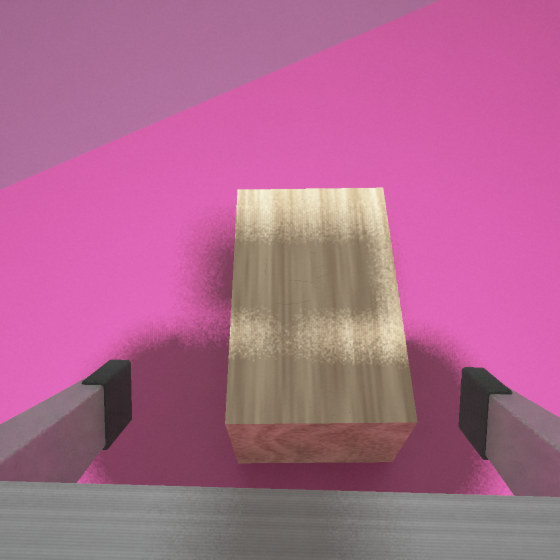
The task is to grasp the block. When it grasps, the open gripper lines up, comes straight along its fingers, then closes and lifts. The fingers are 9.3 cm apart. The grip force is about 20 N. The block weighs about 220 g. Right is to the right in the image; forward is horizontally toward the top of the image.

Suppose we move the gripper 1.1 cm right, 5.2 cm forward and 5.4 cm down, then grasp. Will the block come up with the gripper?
Yes.

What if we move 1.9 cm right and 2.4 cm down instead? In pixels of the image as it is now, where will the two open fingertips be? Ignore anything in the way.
(207, 416) and (498, 423)

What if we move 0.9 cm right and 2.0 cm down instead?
(174, 413) and (470, 420)

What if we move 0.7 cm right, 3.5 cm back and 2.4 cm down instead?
(157, 538) and (483, 548)

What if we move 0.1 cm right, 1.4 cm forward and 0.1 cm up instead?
(141, 343) and (455, 349)

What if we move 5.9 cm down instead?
(170, 446) and (417, 453)

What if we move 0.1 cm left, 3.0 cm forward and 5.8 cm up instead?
(82, 169) and (502, 173)
